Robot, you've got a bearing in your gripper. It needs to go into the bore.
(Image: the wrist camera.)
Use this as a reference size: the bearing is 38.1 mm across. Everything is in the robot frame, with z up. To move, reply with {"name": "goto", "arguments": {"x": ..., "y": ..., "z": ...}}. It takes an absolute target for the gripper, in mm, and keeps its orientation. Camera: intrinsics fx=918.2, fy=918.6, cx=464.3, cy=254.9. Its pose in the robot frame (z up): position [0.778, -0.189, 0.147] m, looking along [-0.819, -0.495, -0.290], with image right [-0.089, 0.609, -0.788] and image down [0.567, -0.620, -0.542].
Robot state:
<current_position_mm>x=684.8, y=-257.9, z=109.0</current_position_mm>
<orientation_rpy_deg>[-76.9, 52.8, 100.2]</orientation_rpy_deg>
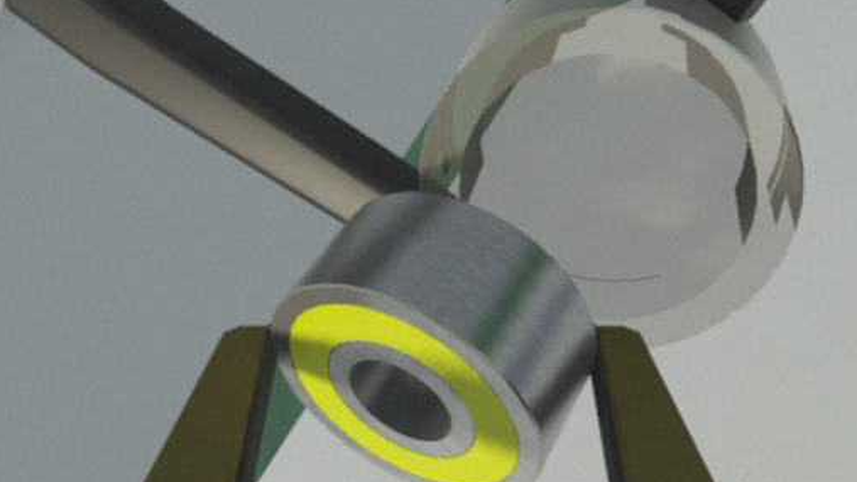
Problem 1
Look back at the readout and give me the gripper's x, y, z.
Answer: x=684.8, y=-257.9, z=109.0
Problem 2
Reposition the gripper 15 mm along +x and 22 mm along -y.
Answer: {"name": "goto", "arguments": {"x": 699.8, "y": -279.9, "z": 109.0}}
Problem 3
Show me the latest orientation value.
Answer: [-76.9, 52.8, 100.2]
